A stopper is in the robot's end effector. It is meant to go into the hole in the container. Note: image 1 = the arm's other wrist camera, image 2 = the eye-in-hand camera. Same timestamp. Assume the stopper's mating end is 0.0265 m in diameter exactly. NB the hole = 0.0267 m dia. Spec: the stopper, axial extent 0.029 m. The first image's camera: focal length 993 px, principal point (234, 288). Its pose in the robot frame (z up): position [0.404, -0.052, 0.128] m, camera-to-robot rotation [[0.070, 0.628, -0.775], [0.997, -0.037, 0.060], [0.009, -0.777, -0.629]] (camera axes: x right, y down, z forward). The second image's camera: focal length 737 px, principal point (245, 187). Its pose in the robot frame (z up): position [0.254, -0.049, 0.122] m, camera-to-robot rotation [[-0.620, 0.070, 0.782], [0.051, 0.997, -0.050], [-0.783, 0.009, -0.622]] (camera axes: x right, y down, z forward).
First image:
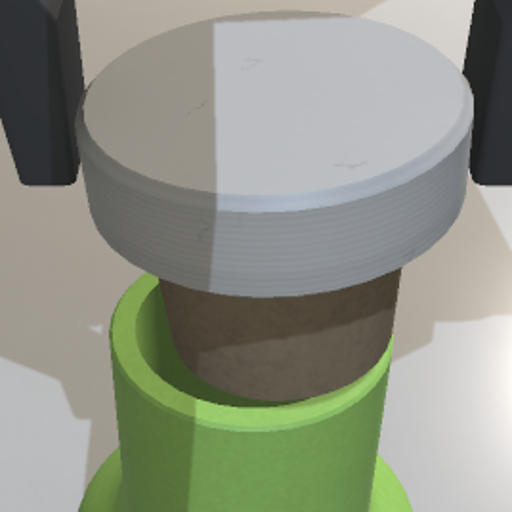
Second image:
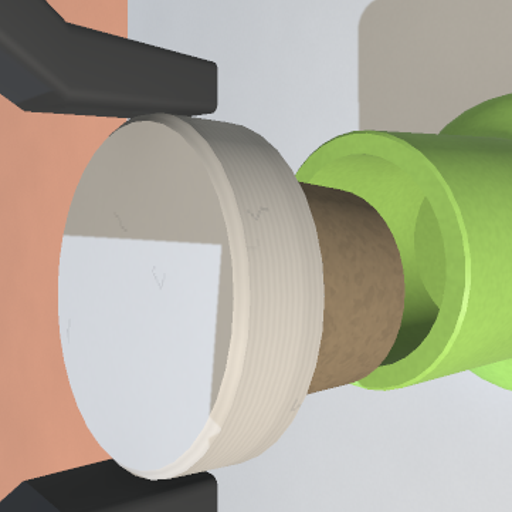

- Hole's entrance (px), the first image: (251, 324)
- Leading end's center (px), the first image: (281, 321)
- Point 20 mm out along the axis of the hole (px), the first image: (254, 176)
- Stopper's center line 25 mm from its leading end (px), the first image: (272, 124)
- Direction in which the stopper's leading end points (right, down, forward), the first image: [0.06, 0.77, 0.63]
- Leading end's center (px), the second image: (328, 285)
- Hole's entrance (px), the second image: (358, 259)
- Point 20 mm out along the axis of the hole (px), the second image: (232, 272)
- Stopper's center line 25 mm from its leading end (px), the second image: (160, 289)
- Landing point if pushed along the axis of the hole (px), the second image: (343, 283)
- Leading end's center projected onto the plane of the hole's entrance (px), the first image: (280, 339)

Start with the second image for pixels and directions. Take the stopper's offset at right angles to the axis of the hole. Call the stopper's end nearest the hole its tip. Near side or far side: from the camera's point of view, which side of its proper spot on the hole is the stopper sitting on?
Far side

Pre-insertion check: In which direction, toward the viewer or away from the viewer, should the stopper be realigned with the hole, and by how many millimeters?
Toward the viewer, 3 mm

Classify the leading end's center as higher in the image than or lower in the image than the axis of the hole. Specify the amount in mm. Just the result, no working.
Lower, 3 mm

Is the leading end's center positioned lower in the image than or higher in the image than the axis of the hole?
Lower

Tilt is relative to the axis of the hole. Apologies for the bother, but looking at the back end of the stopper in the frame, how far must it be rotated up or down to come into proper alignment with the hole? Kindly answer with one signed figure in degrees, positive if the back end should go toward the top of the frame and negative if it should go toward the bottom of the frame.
-4°

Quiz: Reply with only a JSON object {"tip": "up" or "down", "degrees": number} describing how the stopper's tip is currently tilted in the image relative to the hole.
{"tip": "down", "degrees": 4}

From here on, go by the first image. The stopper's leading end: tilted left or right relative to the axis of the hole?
Right
